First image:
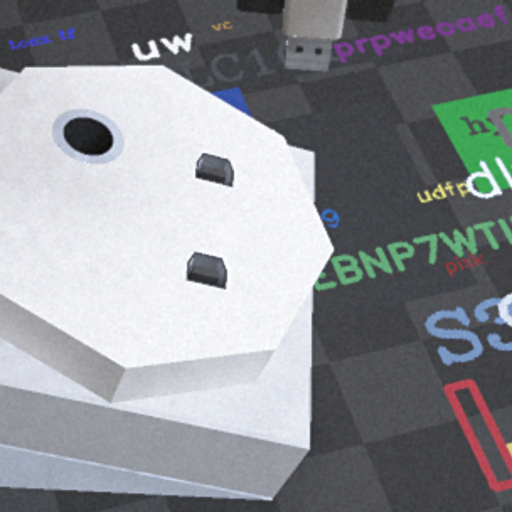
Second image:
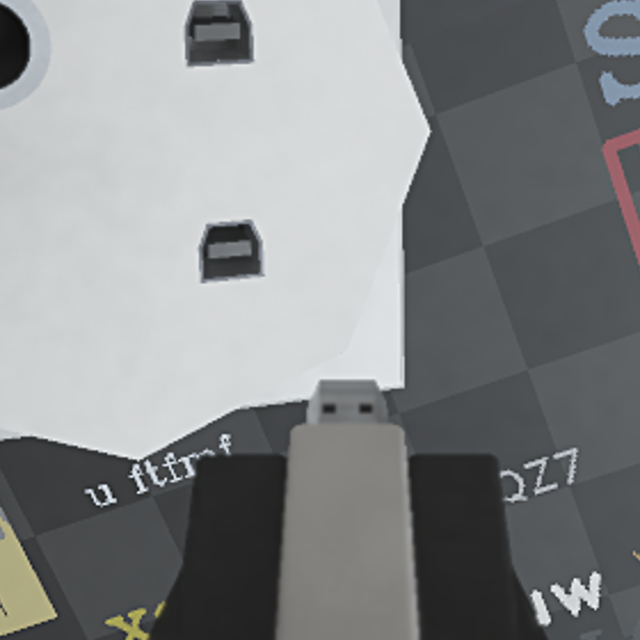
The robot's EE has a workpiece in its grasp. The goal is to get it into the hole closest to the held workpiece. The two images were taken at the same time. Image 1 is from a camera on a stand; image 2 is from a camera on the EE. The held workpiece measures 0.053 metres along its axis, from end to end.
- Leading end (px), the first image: [307, 55]
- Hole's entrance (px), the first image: [207, 269]
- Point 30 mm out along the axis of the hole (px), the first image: [247, 185]
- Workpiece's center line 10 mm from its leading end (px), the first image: [312, 18]
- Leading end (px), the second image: [347, 407]
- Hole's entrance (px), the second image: [231, 250]
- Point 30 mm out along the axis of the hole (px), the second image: [273, 311]
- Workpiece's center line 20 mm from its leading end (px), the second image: [347, 533]
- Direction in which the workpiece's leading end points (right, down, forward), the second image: [0.00, -0.48, 0.87]
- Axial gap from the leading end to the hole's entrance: 66 mm
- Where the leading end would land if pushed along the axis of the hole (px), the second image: [230, 242]
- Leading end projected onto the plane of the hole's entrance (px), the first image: [207, 265]
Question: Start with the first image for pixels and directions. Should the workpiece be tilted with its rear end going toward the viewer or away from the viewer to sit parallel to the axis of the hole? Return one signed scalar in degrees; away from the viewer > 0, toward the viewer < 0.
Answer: 15
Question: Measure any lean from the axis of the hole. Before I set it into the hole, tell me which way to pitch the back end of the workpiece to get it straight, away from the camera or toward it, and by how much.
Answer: Away from the camera by 15°
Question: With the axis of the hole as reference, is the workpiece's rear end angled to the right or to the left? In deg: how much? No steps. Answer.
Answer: 12 degrees left
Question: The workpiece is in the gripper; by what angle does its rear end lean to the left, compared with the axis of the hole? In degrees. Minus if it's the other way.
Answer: 12
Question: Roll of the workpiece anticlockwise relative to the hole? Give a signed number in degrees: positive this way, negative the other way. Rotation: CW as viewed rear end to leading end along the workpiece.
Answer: 0
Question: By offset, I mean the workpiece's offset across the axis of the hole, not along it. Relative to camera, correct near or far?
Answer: Near
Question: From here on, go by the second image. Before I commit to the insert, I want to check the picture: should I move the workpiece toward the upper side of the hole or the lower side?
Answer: Move it toward the lower side in the picture.
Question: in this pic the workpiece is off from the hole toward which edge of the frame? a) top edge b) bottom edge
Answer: a
